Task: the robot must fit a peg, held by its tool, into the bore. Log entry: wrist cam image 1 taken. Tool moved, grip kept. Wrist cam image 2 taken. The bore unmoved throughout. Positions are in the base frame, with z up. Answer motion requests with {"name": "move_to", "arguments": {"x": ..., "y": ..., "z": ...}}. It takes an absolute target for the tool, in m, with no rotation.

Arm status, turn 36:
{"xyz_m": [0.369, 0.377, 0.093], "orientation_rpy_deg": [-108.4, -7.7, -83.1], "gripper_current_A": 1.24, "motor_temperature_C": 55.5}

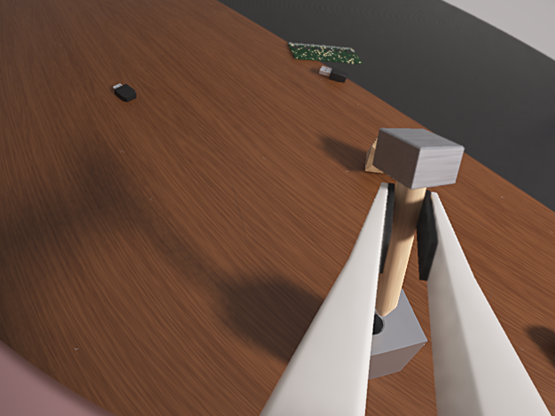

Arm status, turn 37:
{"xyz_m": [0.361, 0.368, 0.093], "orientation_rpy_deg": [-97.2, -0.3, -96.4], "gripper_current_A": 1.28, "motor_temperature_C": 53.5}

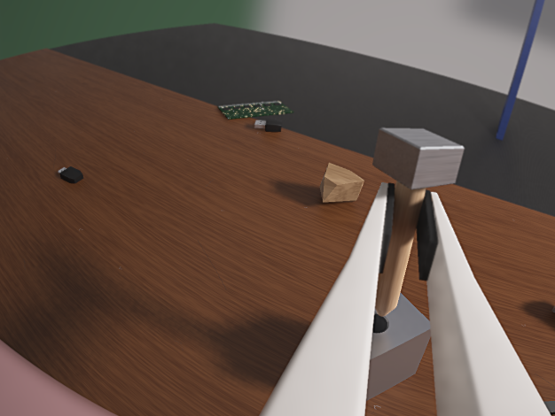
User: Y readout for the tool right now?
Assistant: 0.368
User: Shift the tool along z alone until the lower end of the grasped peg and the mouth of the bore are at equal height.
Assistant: {"name": "move_to", "arguments": {"x": 0.361, "y": 0.368, "z": 0.086}}
